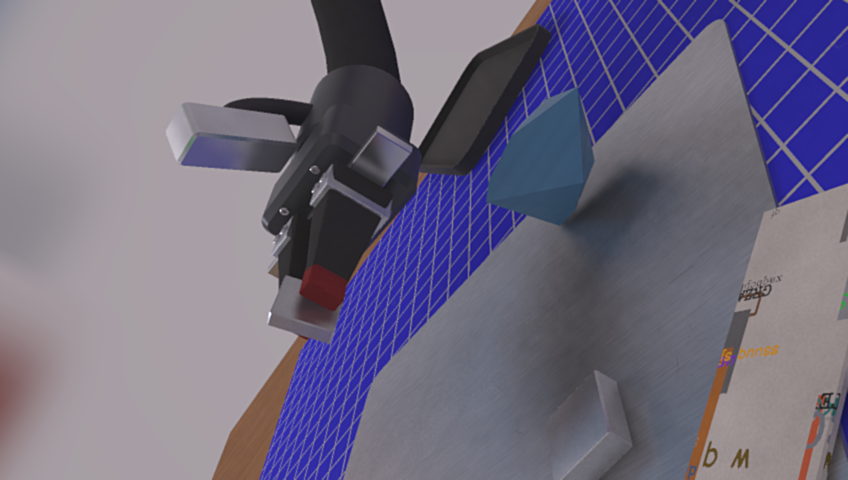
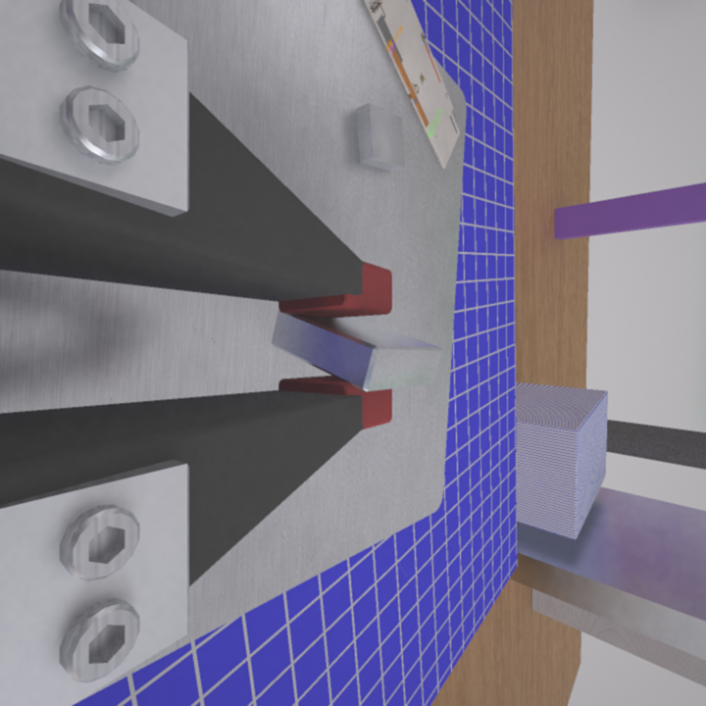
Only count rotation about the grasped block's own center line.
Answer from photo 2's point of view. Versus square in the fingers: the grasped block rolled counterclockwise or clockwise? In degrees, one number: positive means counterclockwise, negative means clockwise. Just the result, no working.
-18
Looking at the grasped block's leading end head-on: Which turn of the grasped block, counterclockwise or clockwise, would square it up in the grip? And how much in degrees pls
18° clockwise
